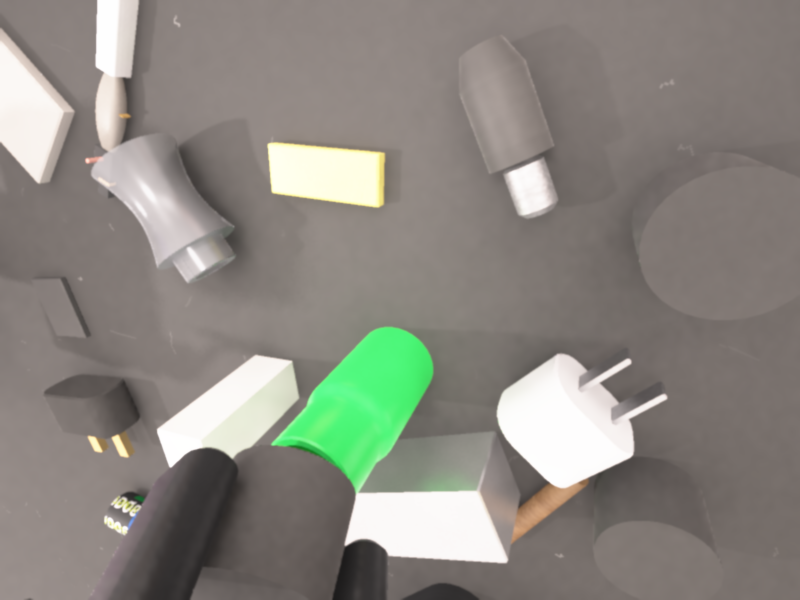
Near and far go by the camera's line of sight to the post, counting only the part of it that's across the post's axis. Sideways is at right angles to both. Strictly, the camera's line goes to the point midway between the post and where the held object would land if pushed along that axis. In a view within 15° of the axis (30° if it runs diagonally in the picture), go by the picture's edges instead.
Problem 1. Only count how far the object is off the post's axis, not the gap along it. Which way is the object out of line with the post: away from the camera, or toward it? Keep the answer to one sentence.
It is out of line toward the camera.
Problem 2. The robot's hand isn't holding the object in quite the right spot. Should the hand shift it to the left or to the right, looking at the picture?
It should shift it to the right.
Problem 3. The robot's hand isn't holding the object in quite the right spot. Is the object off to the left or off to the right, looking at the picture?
It's off to the left.
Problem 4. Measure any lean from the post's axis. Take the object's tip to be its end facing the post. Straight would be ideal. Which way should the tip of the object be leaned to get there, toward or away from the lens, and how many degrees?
Away from the lens, 5°
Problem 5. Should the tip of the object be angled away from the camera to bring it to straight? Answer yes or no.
yes
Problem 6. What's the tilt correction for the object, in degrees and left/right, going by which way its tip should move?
18° right
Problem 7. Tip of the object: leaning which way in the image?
Left
